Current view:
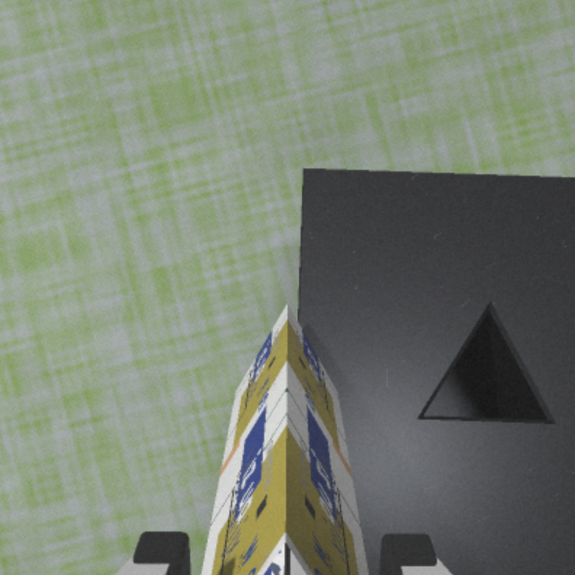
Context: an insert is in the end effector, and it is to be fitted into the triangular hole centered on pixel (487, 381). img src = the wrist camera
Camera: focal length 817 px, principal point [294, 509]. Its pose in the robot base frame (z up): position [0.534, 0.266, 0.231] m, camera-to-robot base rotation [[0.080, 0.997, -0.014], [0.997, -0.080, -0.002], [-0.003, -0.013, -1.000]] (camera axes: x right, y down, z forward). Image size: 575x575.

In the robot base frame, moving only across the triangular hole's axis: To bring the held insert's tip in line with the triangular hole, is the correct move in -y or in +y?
+y
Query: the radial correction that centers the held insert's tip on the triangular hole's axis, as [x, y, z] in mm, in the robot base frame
[7.4, 44.0, 0.0]
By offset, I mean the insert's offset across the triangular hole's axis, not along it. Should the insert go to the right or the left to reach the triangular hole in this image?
The right
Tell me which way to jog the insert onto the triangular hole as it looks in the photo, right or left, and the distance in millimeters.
Right, 44 millimeters
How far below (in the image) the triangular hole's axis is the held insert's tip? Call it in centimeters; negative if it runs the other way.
-0.4
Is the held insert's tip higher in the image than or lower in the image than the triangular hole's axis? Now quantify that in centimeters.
0.4 cm higher
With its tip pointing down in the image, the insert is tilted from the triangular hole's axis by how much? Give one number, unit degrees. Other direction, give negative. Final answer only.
-27
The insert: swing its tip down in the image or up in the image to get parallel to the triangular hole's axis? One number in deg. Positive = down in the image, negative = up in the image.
27
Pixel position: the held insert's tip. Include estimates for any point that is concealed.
[287, 361]
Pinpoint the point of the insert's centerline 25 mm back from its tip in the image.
[286, 397]
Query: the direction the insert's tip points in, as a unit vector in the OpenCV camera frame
[-0.01, -0.44, 0.90]
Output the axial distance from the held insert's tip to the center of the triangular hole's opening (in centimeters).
0.3
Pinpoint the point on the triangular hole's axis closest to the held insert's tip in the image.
[490, 379]
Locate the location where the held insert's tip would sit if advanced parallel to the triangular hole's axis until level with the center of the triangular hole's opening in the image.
[287, 364]
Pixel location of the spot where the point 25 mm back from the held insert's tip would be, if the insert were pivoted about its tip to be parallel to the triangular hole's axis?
[285, 336]
